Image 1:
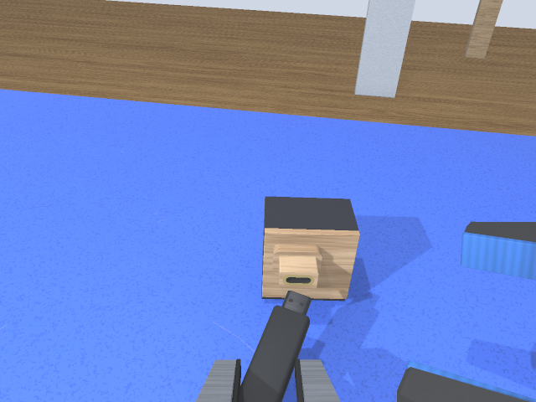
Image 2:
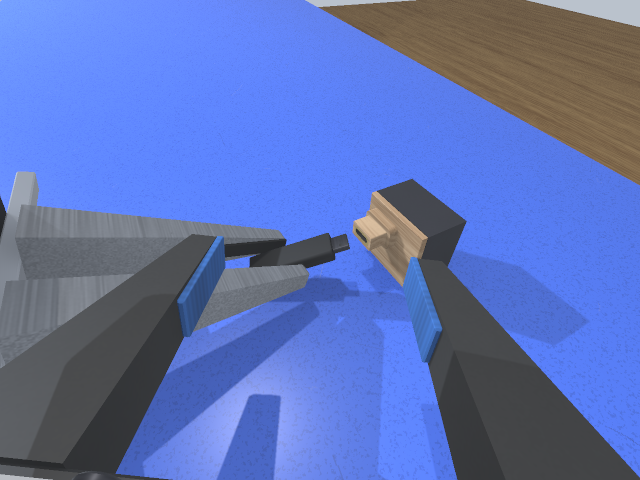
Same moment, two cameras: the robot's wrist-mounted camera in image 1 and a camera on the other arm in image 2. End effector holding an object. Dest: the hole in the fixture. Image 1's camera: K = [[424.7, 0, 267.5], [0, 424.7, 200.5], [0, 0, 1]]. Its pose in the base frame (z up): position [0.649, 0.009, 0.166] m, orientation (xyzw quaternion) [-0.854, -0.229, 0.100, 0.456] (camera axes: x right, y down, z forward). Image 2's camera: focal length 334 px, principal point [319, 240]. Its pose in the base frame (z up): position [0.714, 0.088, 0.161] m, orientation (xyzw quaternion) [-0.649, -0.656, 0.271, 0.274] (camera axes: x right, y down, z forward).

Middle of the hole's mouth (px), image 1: [298, 280]
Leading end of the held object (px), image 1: [299, 294]
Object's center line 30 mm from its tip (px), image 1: [264, 385]
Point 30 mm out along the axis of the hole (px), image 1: [304, 357]
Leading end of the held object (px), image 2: [348, 241]
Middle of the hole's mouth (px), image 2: [361, 235]
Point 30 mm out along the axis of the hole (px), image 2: [297, 260]
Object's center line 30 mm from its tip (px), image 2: [281, 261]
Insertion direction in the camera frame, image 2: [0.88, -0.33, 0.34]
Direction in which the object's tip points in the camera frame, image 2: [0.94, -0.29, -0.16]
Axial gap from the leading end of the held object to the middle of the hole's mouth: 6.6 mm
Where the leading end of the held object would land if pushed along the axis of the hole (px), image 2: [361, 235]
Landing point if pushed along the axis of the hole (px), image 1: [298, 280]
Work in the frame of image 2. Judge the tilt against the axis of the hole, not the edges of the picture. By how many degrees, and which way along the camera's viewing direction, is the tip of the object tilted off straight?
29° toward the camera
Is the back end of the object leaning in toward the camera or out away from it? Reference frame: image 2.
away
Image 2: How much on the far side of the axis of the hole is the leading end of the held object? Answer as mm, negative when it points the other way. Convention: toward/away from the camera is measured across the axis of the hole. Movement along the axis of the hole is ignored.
-0.1
